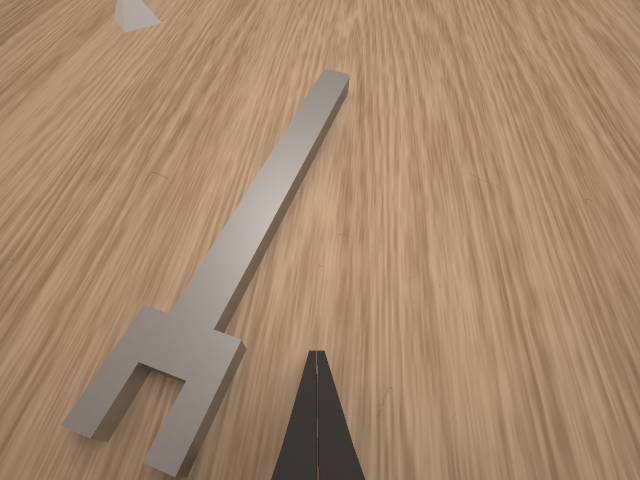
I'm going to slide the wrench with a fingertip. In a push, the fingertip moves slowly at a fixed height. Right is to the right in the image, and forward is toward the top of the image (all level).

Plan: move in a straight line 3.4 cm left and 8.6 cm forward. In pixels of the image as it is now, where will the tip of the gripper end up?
[248, 181]

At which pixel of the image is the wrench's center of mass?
[260, 214]

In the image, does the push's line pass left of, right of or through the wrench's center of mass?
Through it

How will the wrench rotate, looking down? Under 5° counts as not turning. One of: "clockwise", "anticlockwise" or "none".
none
